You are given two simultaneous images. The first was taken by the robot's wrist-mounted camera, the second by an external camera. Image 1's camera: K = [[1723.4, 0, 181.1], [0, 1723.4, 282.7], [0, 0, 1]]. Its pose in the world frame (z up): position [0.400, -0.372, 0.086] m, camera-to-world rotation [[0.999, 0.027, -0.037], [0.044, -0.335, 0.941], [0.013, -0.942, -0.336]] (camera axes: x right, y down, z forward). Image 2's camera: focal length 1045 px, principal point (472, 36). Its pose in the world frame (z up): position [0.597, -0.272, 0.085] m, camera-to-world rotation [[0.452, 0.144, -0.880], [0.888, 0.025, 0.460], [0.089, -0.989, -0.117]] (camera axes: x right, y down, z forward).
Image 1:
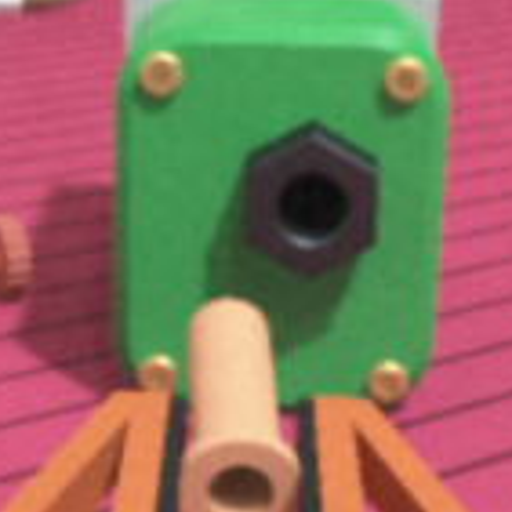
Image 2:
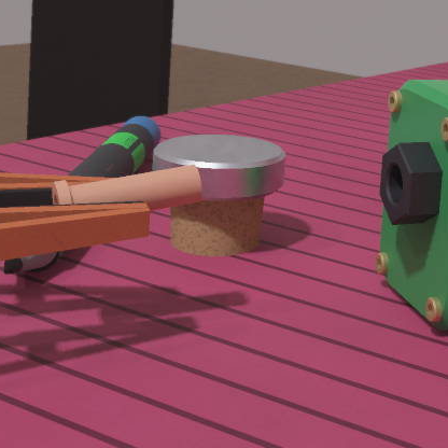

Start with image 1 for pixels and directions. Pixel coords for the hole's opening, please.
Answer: (311, 209)
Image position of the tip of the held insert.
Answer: (227, 335)
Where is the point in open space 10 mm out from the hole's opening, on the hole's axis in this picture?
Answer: (314, 236)
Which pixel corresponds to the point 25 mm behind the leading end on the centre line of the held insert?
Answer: (239, 490)
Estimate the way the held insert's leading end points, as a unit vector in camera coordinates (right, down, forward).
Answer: [-0.01, -0.46, 0.89]
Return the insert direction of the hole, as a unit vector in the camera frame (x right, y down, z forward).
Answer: [0.04, -0.34, 0.94]
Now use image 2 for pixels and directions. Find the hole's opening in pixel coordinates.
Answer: (394, 184)
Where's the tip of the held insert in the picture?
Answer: (196, 182)
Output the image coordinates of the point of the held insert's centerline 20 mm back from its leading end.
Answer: (88, 202)
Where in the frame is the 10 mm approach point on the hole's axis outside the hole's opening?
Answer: (347, 186)
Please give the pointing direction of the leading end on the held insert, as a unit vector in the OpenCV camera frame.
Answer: [0.86, -0.12, 0.49]
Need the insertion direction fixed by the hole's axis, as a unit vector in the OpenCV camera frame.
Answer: [0.89, 0.03, 0.46]
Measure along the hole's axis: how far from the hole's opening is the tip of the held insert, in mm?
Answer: 37.9 mm
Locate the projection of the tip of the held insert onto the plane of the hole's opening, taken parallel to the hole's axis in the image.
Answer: (377, 175)
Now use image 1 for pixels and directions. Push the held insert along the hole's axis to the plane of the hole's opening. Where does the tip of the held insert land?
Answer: (233, 212)
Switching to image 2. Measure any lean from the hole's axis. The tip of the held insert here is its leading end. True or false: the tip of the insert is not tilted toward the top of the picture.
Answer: False
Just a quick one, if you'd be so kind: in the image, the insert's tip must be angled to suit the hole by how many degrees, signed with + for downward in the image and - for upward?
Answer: +8.3°
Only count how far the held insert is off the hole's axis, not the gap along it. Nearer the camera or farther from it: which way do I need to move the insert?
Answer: Nearer the camera.
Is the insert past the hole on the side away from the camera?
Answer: Yes
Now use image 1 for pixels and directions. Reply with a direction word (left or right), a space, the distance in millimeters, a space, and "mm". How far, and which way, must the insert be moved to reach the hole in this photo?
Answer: right 8.7 mm
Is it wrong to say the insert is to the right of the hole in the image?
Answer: Yes
